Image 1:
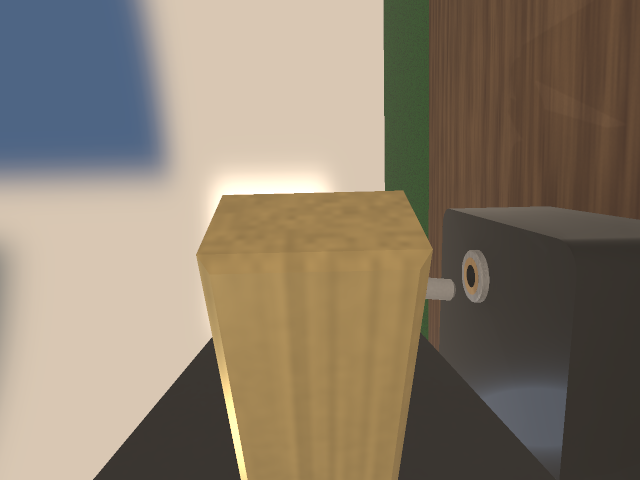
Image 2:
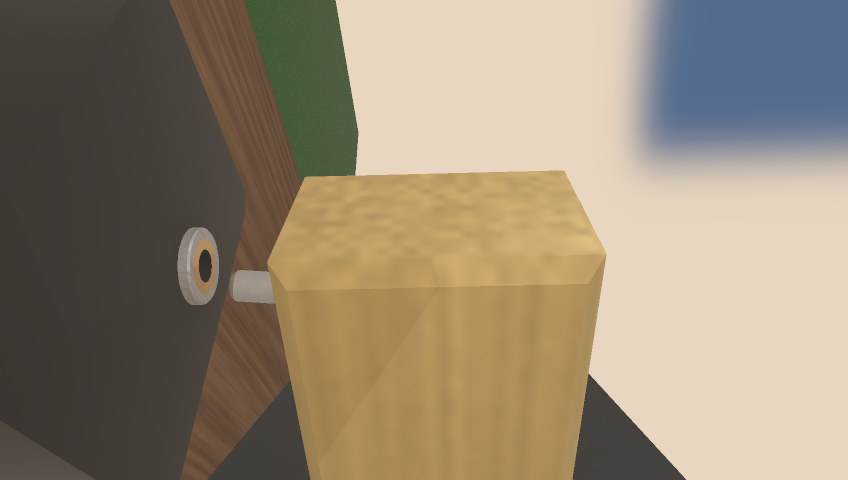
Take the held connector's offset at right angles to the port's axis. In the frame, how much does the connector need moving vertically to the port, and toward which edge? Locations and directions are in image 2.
4.1 mm, toward the top edge

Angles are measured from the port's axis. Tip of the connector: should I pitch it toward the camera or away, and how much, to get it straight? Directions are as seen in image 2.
Away, 4°

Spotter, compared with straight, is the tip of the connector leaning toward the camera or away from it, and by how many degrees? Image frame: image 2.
Toward the camera, 4°

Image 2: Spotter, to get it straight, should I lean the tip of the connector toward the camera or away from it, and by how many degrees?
Away from the camera, 4°

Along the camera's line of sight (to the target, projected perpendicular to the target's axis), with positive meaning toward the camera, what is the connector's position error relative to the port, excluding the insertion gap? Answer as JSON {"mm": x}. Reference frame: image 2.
{"mm": 5.8}

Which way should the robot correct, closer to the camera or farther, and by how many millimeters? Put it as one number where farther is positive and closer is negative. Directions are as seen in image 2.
+5.8 mm

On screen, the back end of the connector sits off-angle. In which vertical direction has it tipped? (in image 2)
Down

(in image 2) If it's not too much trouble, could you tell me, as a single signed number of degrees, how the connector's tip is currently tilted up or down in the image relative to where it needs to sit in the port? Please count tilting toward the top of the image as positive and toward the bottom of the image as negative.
+5°
